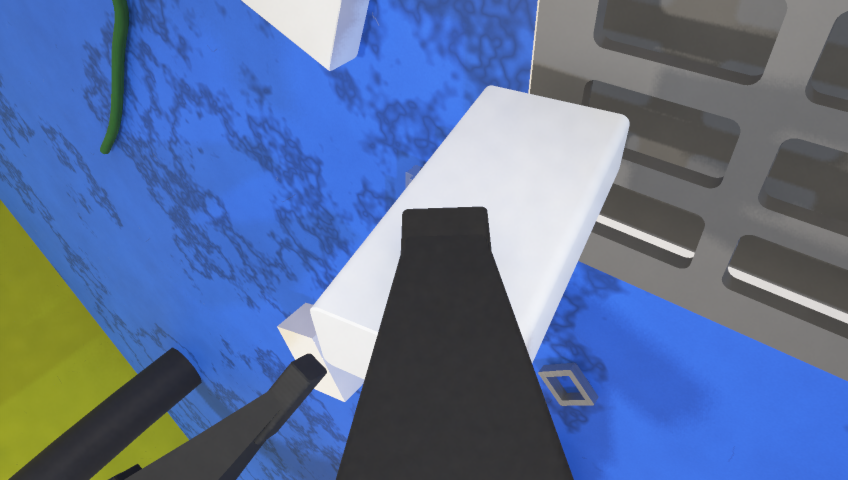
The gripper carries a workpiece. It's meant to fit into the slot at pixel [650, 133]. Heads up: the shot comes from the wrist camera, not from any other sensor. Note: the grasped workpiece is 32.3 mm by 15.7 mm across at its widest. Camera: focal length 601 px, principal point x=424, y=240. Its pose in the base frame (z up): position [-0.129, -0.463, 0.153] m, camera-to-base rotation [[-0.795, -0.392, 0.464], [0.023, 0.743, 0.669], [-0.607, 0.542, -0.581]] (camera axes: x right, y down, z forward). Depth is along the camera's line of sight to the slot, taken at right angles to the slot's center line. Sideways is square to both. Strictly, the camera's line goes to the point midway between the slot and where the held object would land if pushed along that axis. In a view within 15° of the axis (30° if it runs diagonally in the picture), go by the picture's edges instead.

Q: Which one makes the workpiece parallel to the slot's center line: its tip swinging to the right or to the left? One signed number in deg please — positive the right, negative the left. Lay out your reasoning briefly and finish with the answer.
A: Tip at x=551, y=129
30 mm back along its center line: x=499, y=213
If it were straight, that would be at x=475, y=197
The difference has a component of 28.8 px to the right
At about 5.22 px/mm, that's 28.8 / 5.22 = 5.5 mm
Its tail end leans asin(5.5 / 30) = 11° that way, so its tip points to the left
=> 11
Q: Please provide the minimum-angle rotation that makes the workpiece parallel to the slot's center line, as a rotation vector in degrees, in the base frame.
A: [4, 10, 0]
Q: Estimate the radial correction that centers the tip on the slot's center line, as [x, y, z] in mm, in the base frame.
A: [-18.7, -0.7, 0.0]
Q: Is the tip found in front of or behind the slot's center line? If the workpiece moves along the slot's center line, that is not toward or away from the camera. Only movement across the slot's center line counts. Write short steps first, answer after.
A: Tip at x=551, y=129, slot at x=650, y=133
Gap along the axis ≈ 9.6 mm
Pushed straight in, it lands at x=571, y=111
Its miss has a component of 38.1 px away from the viewer
Scale that way ≈ 3.91 px/mm
Offset = 38.1 / 3.91 = 9.7 mm
=> behind
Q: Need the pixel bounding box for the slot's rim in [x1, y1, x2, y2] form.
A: [574, 77, 744, 191]
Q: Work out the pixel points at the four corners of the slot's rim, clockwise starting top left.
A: x=586, y=77, x=744, y=122, x=718, y=191, x=574, y=142
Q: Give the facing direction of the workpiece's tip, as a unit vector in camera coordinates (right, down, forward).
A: [0.46, -0.65, 0.61]
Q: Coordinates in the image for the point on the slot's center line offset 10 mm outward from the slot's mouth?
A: x=632, y=154
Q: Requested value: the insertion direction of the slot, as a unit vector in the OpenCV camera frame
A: [0.61, -0.54, 0.58]
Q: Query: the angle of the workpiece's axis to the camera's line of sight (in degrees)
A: 38 degrees
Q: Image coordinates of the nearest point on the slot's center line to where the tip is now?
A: x=632, y=154
